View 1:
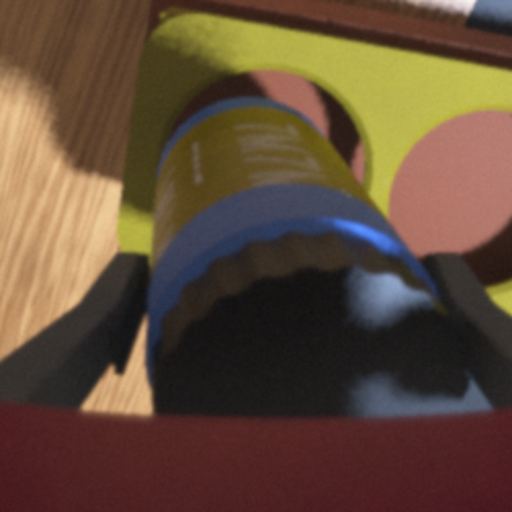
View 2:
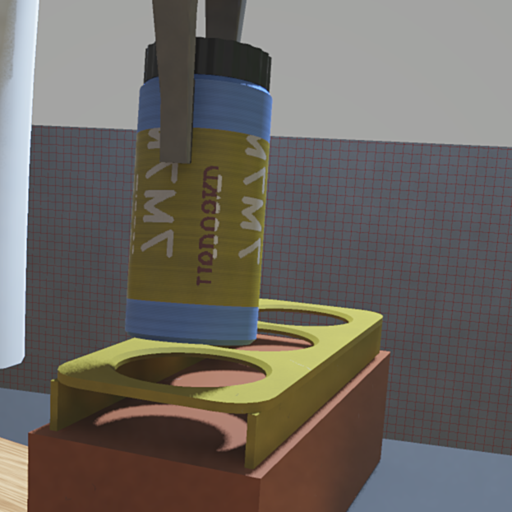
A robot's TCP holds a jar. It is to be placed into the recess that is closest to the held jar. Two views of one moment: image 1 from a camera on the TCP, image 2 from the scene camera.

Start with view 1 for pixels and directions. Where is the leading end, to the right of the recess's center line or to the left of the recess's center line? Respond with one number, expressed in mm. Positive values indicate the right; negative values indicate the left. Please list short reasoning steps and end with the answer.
Leading end at (247, 183), recess at (264, 170)
Gap along the axis ≈ 10.5 mm
Pushed straight in, it lands at (249, 171)
Its miss has a component of 15.1 px to the left
Scale that way ≈ 3.65 px/mm
Offset = 15.1 / 3.65 = 4.1 mm
So: -4.1
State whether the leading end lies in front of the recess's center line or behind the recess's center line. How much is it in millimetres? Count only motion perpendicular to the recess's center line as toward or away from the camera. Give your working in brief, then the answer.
View 1: leading end at (247, 183), recess at (264, 170)
View 2: leading end at (190, 339), recess at (191, 365)
Let g be the gap along the axis, d the offset away from view 1's camera, and s the offset to the right in view 1
s ≈ -4.1 mm
In view 1 it looks 4.0 mm out along the axis: 0.31 g + 0.95 d + 0.03 s = 4.0
In view 2 it looks 9.2 mm out along the axis: 0.97 g - 0.08 d + 0.22 s = 9.2
Solving: g = 10.5 mm, d = 0.9 mm
So: 0.9 mm behind
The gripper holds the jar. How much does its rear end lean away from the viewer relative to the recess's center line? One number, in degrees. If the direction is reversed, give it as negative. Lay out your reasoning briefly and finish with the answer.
If it were straight, the jar would be seen about 20° from end-on
It's seen about 19° from end-on
Its rear end leans 20 - 19 = 1° toward the viewer, so its leading end points away from the viewer
So: -1
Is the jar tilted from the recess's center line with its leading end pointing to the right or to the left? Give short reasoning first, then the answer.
Leading end at (247, 183)
50 mm back along its center line: (270, 262)
If it were straight, that would be at (234, 266)
The difference has a component of 34.7 px to the right
At about 5.05 px/mm, that's 34.7 / 5.05 = 6.9 mm
Its rear end leans asin(6.9 / 50) = 8° that way, so its leading end points to the left
So: Left
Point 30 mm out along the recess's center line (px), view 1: (261, 209)
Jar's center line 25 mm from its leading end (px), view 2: (194, 269)
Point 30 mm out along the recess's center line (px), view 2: (195, 284)
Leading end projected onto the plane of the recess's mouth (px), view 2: (189, 367)
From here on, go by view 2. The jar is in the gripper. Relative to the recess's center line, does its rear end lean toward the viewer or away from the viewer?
Away
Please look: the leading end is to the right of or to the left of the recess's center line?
Left
